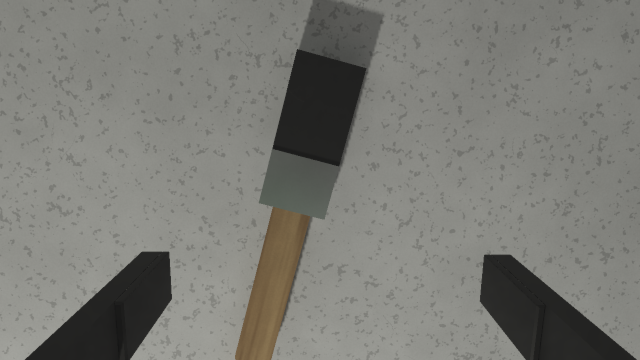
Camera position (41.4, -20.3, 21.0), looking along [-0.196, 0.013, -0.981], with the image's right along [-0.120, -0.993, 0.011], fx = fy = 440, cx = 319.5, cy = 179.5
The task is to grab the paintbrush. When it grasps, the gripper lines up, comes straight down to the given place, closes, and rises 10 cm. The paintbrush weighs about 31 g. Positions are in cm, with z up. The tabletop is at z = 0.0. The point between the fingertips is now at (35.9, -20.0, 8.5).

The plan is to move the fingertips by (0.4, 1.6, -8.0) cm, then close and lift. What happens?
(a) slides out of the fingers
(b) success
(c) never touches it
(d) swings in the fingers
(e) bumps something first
b

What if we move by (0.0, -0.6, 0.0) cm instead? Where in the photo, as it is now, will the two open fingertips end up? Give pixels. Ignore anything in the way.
(191, 272) and (501, 275)

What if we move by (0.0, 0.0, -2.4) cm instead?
(192, 247) and (456, 250)

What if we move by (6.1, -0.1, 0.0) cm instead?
(132, 68) and (472, 73)
